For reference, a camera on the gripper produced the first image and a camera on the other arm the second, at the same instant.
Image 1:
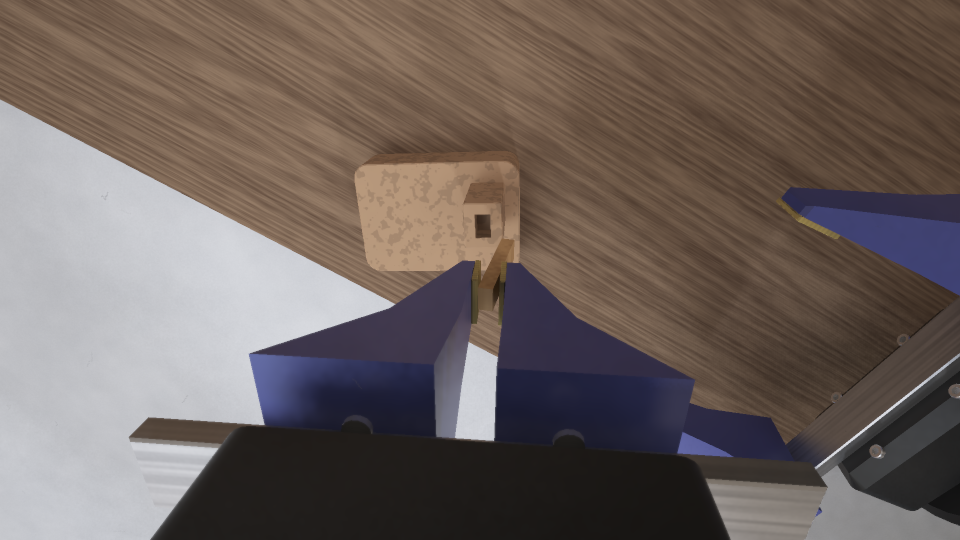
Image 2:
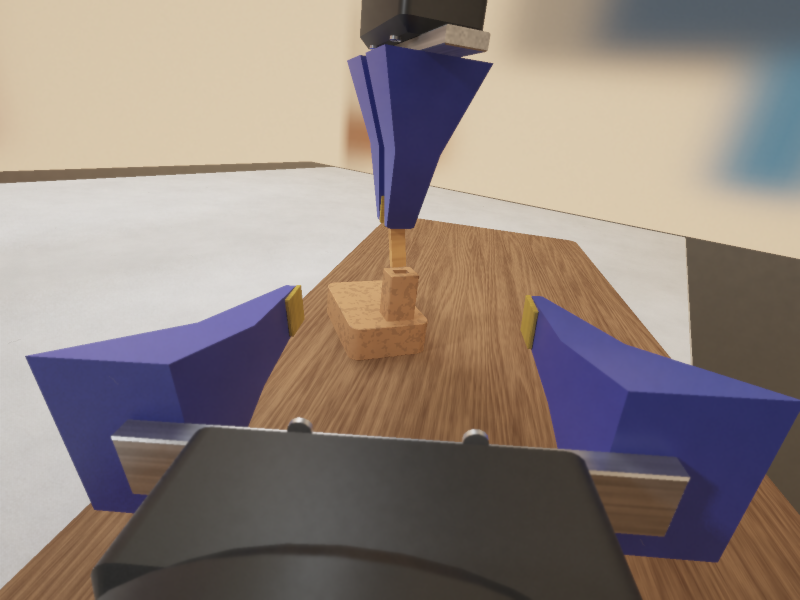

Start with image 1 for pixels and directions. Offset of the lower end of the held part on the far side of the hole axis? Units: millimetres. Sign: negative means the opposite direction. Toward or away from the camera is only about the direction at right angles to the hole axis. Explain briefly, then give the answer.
Image 1: tip at (507, 249), hole at (482, 226)
Image 2: tip at (398, 266), hole at (401, 271)
Let g be the gap along the axis, d the offset away from image 1's camera, and s the offset to the right in image 1
s ≈ 10.3 mm
In image 1 it looks 6.1 mm out along the axis: 0.35 g + 0.93 d - 0.08 s = 6.1
In image 2 it looks 2.7 mm out along the axis: 0.94 g - 0.08 d - 0.33 s = 2.7
Solving: g = 6.9 mm, d = 4.8 mm
So: 4.8

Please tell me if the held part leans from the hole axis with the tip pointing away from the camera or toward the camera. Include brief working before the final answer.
If it were straight, the held part would be seen about 23° from end-on
It's seen about 30° from end-on
Its back end leans 30 - 23 = 7° away from the camera, so its tip points toward the camera
So: toward

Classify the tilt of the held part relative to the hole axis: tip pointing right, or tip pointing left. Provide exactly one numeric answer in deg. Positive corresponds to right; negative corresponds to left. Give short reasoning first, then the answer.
Tip at (507, 249)
30 mm back along its center line: (488, 292)
If it were straight, that would be at (505, 286)
The difference has a component of 15.5 px left
At about 3.23 px/mm, that's 15.5 / 3.23 = 4.8 mm
Its back end leans asin(4.8 / 30) = 9° that way, so its tip points right
So: 9
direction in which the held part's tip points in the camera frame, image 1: [0.25, -0.49, 0.84]
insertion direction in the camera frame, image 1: [0.08, -0.42, 0.90]
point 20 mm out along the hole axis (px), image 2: (404, 238)
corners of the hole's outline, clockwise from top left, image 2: (392, 270), (406, 269), (410, 273), (395, 273)
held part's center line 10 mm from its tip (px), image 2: (397, 248)
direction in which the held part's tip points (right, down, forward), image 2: [0.04, 0.96, 0.28]
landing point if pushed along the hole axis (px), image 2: (396, 277)
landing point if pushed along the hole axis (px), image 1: (508, 241)
